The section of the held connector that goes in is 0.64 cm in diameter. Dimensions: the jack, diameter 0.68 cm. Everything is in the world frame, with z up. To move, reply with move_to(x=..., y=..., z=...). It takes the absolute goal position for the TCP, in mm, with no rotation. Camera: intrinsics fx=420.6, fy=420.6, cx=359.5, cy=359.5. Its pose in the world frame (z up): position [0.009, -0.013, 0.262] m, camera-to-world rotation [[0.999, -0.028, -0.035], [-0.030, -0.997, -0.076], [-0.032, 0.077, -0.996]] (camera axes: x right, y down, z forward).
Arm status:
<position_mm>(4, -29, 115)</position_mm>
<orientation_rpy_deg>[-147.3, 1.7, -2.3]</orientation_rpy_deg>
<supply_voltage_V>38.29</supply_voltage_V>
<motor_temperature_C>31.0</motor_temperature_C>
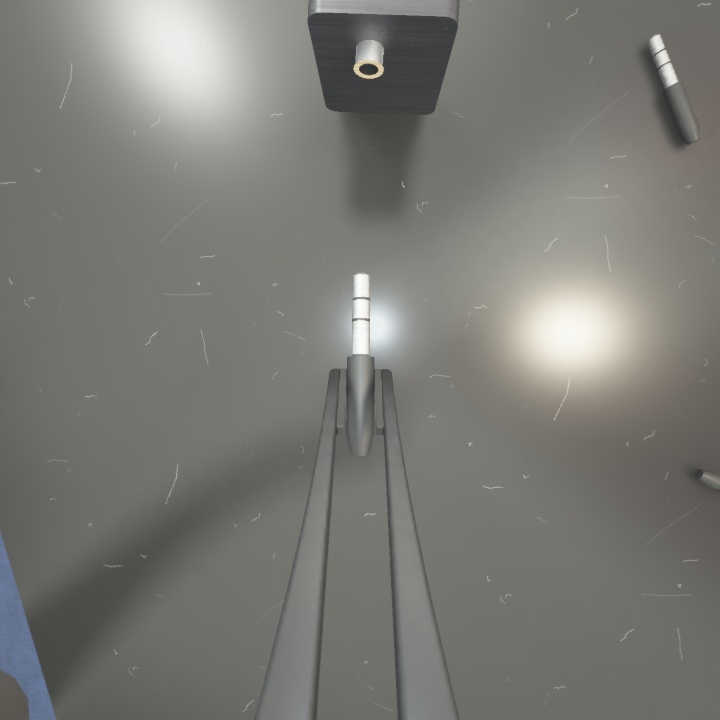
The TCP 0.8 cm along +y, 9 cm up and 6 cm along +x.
move_to(x=64, y=-21, z=205)

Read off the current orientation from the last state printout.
[-147.3, 1.7, -2.3]

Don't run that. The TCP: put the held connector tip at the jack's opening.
move_to(x=9, y=41, z=115)
